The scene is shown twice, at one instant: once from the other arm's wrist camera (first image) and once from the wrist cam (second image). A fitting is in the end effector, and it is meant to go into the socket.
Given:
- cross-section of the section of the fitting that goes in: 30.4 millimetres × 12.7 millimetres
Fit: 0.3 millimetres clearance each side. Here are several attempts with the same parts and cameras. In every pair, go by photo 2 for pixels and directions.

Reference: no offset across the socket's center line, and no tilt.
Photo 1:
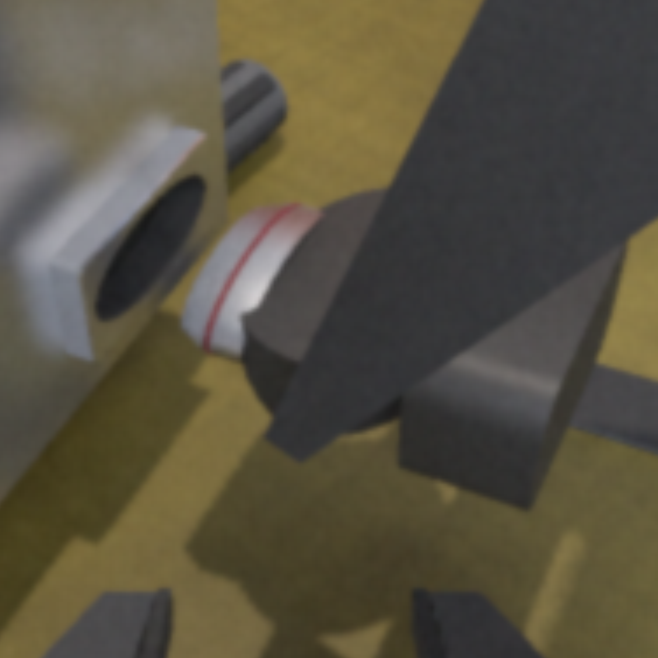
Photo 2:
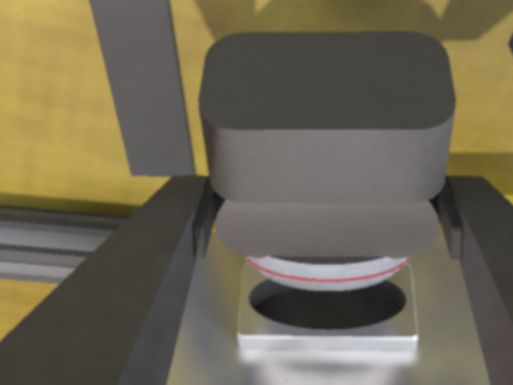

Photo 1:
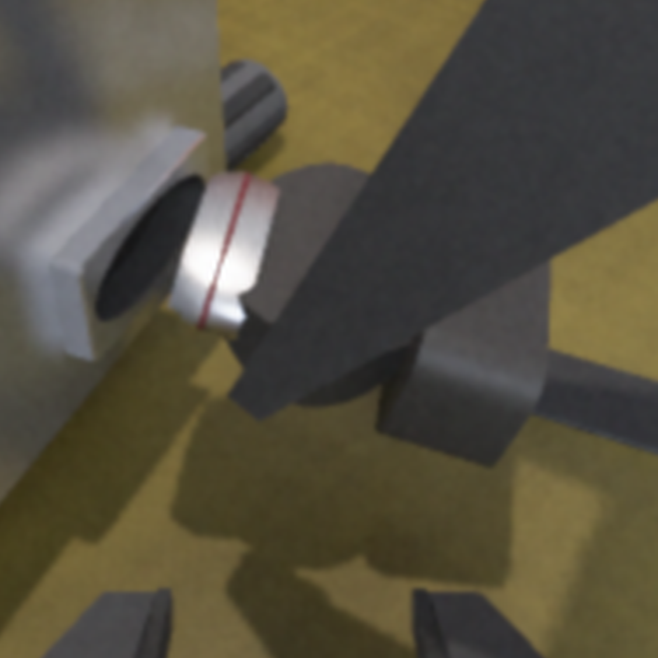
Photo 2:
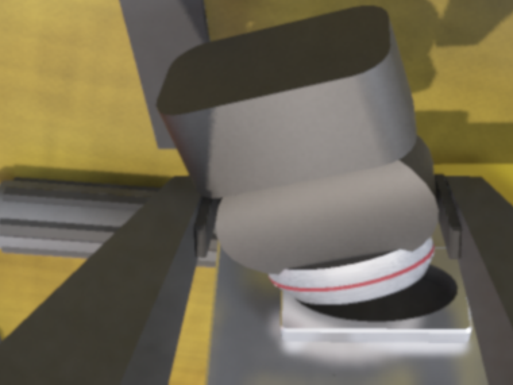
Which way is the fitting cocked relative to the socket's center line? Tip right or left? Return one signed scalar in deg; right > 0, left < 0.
17
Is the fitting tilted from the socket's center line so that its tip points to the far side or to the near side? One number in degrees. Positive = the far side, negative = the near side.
-16
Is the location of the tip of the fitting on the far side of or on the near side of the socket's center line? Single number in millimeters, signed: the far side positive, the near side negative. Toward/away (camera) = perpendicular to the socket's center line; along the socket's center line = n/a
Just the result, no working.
-0.7
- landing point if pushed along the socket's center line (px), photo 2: (356, 289)

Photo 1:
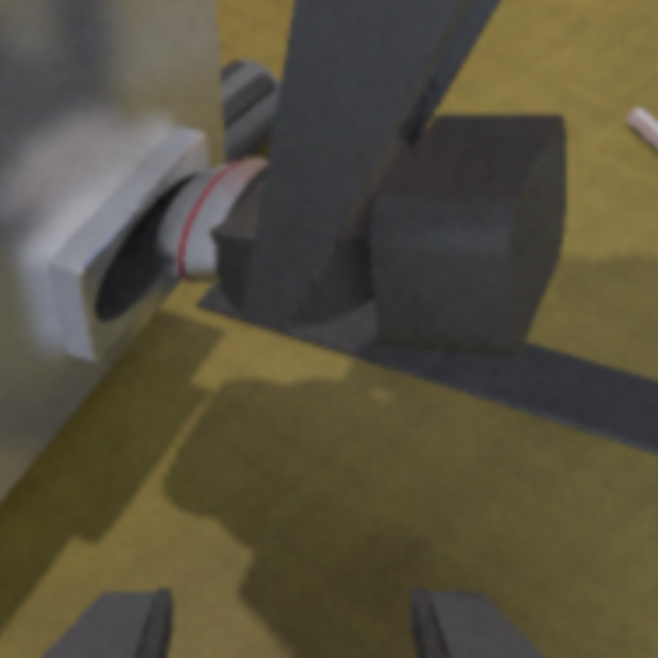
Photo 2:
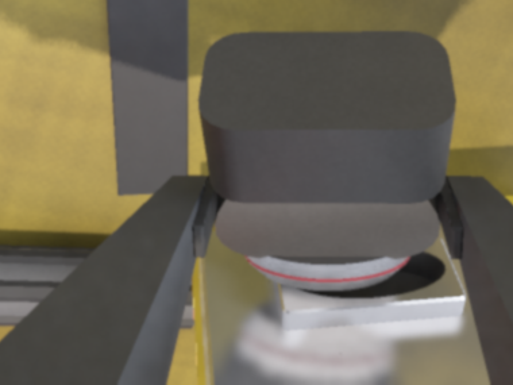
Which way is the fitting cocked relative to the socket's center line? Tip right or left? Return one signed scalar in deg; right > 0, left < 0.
3
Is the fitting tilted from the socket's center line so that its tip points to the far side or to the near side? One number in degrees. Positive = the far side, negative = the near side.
12
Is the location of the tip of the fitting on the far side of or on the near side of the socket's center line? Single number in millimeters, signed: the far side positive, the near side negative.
-2.3
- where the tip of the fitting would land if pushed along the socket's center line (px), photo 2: (326, 274)

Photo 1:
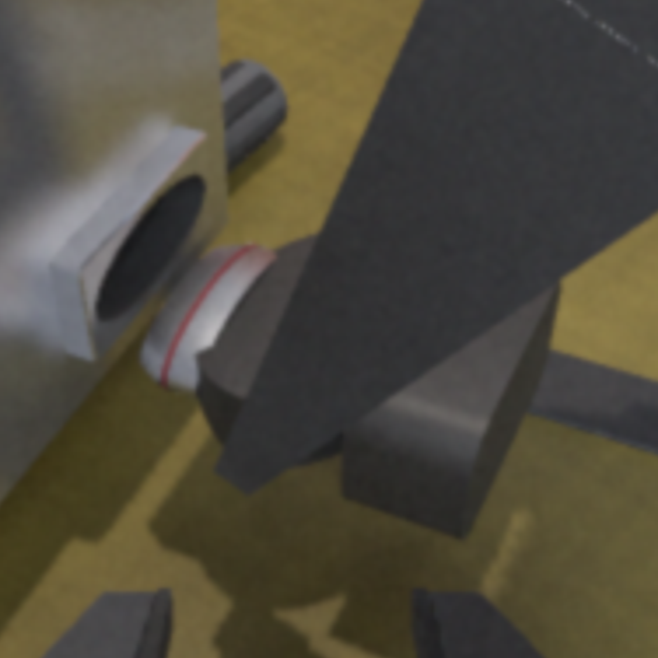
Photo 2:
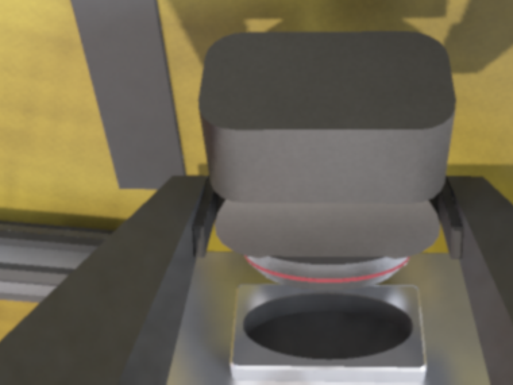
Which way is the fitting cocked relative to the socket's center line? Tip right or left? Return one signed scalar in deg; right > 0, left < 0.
0
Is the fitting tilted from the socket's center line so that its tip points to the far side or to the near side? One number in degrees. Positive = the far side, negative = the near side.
0
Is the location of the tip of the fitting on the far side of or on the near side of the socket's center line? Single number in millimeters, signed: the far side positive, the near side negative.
9.6
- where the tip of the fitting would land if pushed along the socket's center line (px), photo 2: (327, 278)

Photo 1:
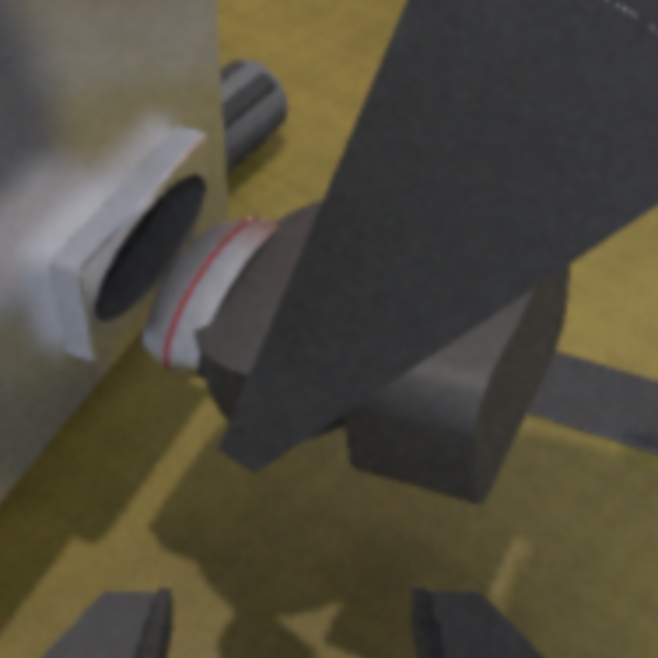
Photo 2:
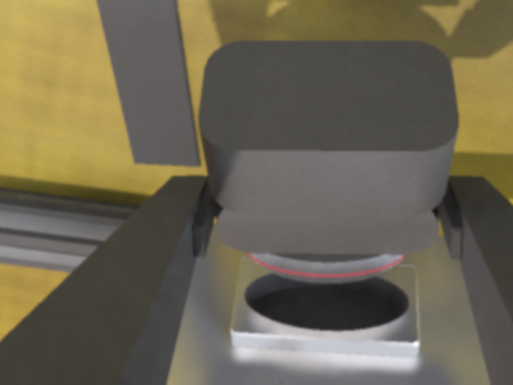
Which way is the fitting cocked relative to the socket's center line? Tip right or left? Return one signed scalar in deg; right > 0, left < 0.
0
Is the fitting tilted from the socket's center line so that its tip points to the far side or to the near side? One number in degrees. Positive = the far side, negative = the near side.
5
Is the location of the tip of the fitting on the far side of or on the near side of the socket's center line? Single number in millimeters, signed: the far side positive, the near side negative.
5.6
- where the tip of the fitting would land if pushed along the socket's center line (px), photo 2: (326, 272)
